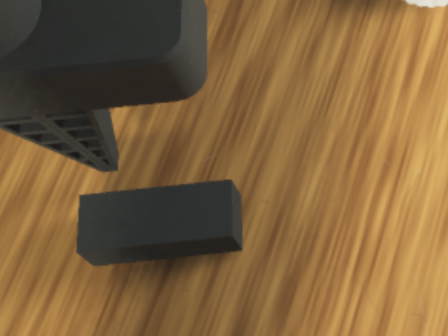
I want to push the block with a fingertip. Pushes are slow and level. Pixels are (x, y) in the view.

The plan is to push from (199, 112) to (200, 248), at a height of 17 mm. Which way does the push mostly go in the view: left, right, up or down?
down

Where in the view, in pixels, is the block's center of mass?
(162, 223)

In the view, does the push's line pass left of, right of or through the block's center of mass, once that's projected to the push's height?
Right of it

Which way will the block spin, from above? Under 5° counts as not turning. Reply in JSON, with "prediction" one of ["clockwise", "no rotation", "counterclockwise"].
{"prediction": "clockwise"}
